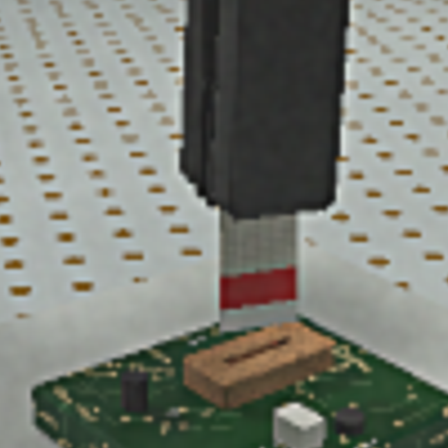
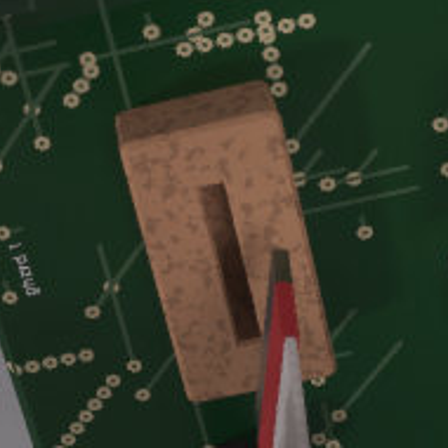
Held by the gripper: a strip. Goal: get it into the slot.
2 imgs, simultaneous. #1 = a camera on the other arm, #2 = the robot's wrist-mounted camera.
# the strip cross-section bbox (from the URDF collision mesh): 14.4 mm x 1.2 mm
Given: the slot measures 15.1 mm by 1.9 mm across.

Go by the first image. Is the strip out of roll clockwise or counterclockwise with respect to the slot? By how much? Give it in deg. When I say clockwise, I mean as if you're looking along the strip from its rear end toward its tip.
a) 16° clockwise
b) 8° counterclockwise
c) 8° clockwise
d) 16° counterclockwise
a

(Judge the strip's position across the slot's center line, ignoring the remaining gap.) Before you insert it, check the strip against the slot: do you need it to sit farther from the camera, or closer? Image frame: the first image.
Farther

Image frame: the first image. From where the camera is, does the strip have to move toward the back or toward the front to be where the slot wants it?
back

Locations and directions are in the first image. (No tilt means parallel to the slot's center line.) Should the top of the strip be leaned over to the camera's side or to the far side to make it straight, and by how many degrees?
To the camera's side, 7 degrees.

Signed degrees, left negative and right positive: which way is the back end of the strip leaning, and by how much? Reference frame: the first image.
-2°

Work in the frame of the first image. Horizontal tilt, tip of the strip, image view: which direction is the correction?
Left

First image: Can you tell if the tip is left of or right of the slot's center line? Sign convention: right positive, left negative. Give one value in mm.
-0.3
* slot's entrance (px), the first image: (260, 349)
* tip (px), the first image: (259, 326)
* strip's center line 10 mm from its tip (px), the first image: (259, 270)
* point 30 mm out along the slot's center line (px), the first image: (266, 191)
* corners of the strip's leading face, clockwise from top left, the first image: (219, 330), (295, 319), (298, 321), (222, 333)
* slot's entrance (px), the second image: (232, 266)
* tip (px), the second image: (271, 330)
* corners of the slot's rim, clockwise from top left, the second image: (201, 189), (224, 184), (262, 339), (240, 344)
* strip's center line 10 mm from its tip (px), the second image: (280, 425)
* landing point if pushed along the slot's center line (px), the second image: (256, 280)
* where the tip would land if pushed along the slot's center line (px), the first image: (258, 356)
